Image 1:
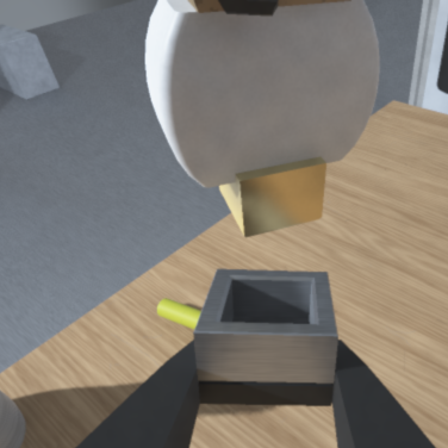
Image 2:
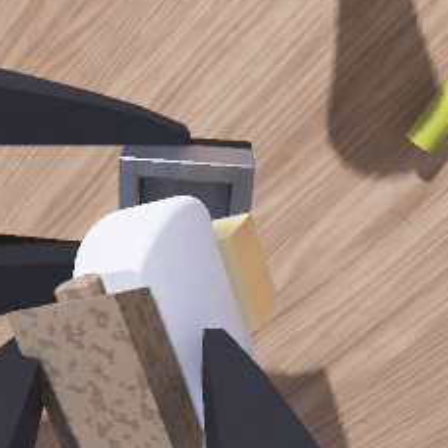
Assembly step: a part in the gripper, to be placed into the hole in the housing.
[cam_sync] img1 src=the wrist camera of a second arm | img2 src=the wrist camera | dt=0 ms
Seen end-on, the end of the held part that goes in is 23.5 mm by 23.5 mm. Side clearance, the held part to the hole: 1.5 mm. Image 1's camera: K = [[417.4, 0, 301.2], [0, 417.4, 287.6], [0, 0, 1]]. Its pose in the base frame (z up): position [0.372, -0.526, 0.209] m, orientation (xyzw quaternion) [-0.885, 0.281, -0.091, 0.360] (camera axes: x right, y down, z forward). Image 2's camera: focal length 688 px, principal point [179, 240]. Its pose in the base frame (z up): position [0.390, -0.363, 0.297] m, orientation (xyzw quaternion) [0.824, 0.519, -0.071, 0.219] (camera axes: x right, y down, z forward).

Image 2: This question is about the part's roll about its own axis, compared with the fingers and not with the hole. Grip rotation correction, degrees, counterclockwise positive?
-23°
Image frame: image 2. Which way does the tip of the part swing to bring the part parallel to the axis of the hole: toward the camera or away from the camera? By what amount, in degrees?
1 deg toward
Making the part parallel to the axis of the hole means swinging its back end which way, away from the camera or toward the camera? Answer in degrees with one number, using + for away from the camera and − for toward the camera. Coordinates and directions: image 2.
1
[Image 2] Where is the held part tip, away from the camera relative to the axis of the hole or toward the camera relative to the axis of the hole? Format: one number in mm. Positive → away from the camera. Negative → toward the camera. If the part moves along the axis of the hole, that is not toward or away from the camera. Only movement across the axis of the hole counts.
-0.3
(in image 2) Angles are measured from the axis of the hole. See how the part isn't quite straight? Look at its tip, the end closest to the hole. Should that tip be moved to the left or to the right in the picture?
Left
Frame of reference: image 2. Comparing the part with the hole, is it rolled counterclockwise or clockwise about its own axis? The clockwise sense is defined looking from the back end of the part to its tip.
Counterclockwise
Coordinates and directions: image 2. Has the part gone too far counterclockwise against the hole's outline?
Yes
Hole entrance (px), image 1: [269, 297]
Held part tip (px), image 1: [269, 206]
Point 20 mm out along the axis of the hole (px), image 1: [270, 235]
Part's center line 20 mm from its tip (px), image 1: [267, 144]
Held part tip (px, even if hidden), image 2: [223, 261]
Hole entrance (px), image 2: [183, 224]
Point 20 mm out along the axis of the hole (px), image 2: [180, 253]
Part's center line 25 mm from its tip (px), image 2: [189, 303]
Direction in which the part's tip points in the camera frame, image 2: [0.37, -0.35, 0.86]
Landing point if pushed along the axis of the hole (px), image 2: [222, 224]
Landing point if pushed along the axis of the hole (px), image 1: [269, 280]
